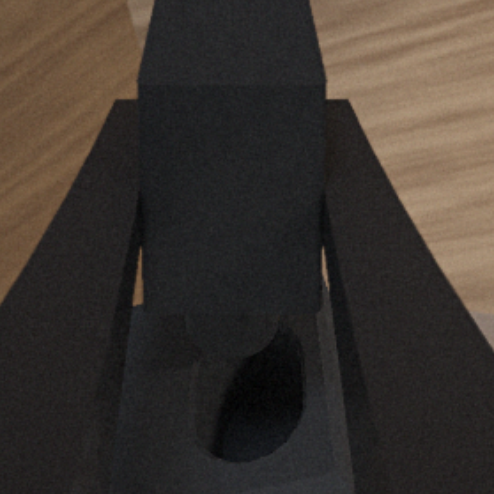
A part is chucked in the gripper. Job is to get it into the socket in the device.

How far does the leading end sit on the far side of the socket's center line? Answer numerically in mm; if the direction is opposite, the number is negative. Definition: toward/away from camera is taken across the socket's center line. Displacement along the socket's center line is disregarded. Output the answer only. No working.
5.7
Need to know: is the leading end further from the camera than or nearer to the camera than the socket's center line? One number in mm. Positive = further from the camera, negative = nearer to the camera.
5.7
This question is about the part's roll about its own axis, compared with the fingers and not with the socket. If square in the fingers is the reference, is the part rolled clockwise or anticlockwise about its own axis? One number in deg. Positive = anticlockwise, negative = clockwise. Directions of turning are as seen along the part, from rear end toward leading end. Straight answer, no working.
0.0
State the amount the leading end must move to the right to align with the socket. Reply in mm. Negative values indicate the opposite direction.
-2.0
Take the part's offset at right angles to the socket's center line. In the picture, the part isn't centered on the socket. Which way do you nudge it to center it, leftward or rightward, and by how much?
Leftward, 2.0 mm
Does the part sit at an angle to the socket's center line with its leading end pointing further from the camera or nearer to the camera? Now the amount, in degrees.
Nearer, 1.6°
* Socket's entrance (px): (246, 384)
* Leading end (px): (231, 311)
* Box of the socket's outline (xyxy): [193, 322, 301, 457]
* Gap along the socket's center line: 8.3 mm
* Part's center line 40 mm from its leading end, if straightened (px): (149, 101)
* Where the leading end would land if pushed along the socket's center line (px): (247, 350)
